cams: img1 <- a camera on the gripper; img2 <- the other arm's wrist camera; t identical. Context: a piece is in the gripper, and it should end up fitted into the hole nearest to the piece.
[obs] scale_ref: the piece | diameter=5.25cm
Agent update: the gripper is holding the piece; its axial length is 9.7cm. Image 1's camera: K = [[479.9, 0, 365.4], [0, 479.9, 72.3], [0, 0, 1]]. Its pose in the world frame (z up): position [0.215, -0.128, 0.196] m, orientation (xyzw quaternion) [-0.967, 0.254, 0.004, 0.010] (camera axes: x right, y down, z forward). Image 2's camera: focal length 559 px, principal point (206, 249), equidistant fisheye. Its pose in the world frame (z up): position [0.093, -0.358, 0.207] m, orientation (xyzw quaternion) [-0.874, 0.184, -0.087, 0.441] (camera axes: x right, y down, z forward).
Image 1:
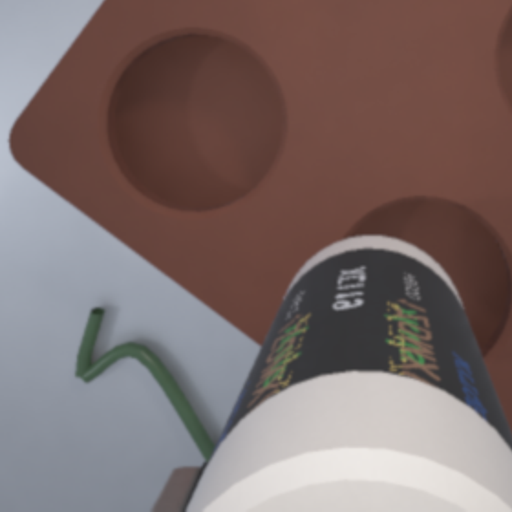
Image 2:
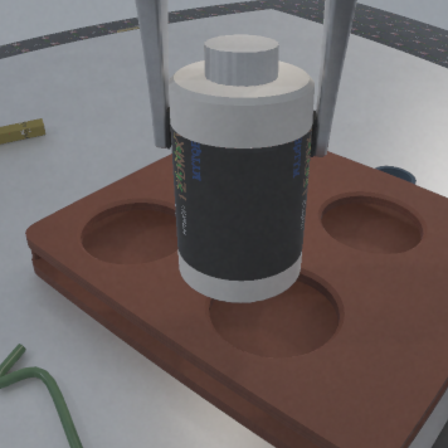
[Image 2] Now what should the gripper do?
Shift the piece 1.7 cm to the right. Then slide it straight in.
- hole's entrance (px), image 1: (422, 293)
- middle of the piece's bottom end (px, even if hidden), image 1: (372, 326)
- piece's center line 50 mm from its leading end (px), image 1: (367, 460)
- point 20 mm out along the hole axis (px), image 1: (430, 323)
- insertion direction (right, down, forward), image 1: [0.01, 0.02, 1.00]
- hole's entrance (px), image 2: (275, 306)
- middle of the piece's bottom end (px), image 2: (239, 266)
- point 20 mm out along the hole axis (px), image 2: (278, 272)
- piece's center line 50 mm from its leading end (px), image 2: (241, 162)
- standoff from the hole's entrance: 2.2 cm
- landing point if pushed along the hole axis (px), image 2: (238, 304)
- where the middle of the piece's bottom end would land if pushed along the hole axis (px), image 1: (372, 292)
